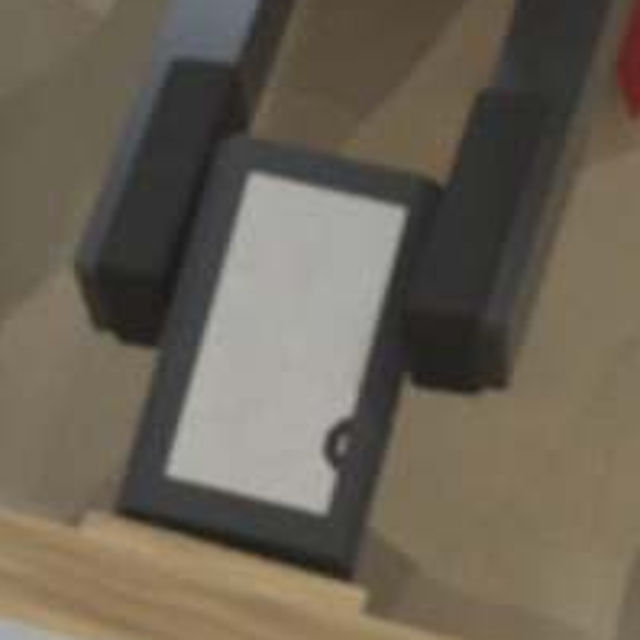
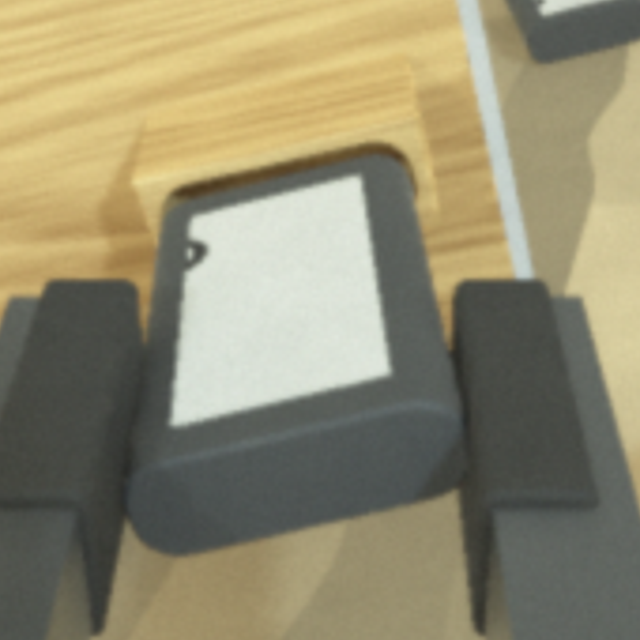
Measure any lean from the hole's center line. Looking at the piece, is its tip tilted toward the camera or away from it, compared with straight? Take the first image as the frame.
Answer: away
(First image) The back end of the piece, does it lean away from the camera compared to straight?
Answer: No
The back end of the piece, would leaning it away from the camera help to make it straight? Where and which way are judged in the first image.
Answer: Yes
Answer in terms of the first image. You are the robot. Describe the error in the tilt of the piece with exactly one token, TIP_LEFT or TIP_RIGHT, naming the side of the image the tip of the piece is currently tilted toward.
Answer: TIP_RIGHT
